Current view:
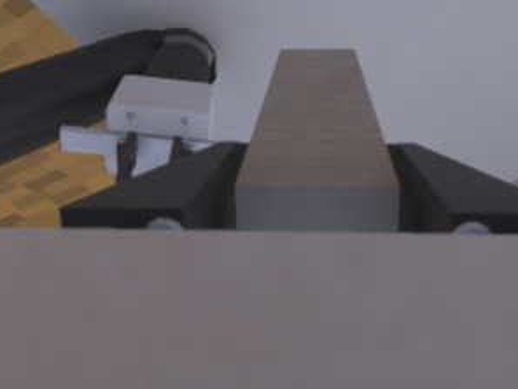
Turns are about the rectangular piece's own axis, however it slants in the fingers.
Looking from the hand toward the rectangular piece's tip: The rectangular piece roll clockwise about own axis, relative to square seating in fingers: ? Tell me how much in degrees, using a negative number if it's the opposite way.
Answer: 0
